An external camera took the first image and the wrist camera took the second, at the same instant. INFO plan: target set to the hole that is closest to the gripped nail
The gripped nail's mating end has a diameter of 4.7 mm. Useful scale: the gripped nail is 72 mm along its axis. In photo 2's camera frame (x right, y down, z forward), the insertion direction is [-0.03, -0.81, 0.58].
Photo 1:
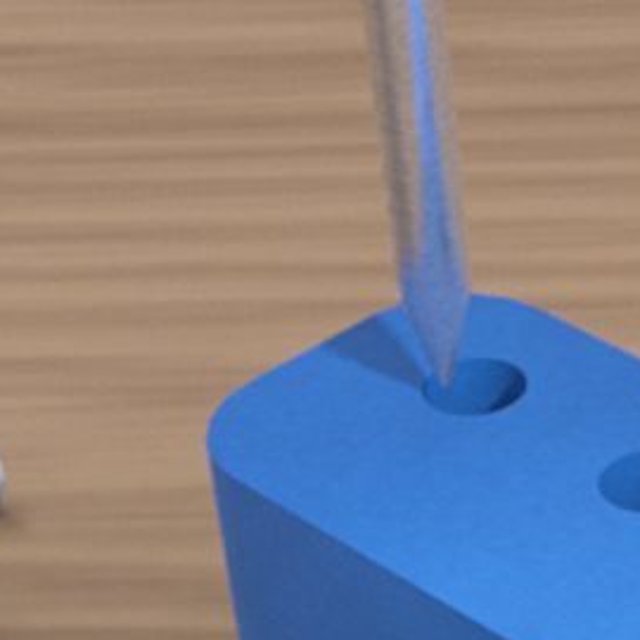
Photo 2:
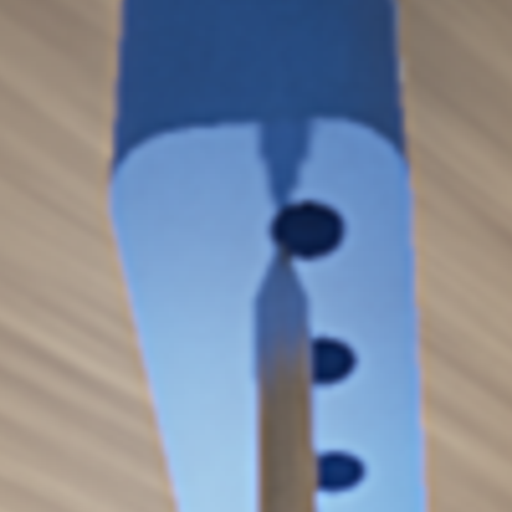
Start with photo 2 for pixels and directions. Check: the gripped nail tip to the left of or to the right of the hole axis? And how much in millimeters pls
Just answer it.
2.4 mm left

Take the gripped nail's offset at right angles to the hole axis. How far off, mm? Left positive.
2.4 mm

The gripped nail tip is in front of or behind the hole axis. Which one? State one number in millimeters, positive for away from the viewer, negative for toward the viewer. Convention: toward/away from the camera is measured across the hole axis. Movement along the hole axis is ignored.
0.2
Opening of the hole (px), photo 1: [474, 386]
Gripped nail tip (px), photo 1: [444, 383]
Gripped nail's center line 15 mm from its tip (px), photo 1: [421, 170]
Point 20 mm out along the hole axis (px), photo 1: [444, 102]
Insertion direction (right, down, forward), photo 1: [0.08, 0.81, 0.58]
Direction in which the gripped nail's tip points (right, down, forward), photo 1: [0.08, 0.81, 0.58]
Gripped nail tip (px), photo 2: [280, 246]
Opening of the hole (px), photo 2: [307, 231]
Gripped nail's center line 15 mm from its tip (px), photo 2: [283, 373]
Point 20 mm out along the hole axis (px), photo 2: [314, 402]
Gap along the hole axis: 1.5 mm
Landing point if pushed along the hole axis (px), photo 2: [279, 234]
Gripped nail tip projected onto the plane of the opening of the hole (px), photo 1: [447, 403]

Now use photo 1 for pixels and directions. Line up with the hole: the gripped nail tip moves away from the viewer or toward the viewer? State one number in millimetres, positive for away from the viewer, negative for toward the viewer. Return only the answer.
1.6
